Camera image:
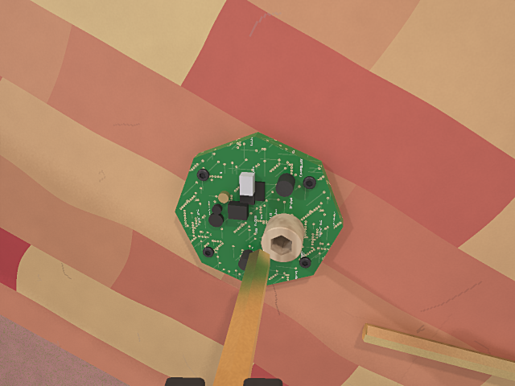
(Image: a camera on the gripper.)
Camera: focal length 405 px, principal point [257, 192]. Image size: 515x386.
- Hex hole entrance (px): [281, 245]
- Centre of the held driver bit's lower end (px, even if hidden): [260, 258]
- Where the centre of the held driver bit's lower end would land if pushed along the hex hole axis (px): [264, 243]

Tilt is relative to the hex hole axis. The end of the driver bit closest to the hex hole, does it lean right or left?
It leans left.

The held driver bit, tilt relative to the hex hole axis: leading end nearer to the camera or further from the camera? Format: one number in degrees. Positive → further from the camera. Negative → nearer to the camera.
5

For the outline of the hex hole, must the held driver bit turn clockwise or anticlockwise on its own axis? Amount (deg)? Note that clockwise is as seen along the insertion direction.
1° clockwise
